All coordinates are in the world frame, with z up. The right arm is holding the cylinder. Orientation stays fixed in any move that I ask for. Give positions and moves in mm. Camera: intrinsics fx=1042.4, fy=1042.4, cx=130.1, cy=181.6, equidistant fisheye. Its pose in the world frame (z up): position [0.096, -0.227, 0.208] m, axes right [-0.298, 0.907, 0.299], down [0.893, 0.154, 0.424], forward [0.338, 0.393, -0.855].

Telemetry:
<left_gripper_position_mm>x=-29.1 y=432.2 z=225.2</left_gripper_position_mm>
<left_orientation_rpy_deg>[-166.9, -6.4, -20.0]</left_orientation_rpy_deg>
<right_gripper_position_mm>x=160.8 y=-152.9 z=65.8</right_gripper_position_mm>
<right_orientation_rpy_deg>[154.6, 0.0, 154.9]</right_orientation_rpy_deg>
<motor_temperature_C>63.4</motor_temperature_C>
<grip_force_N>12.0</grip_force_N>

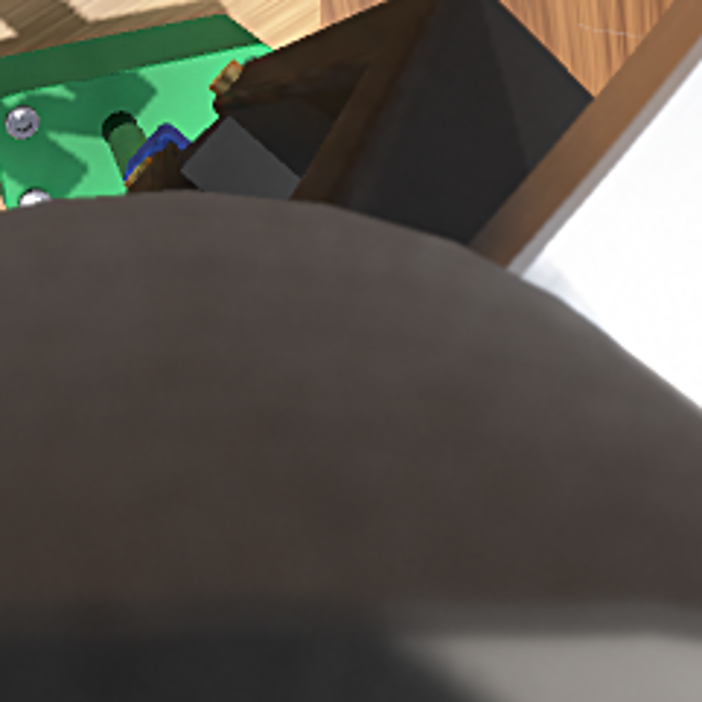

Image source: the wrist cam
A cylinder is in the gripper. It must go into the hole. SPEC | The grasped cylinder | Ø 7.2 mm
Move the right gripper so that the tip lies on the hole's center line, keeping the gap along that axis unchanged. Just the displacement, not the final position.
x=0.3 y=0.7 z=0.0
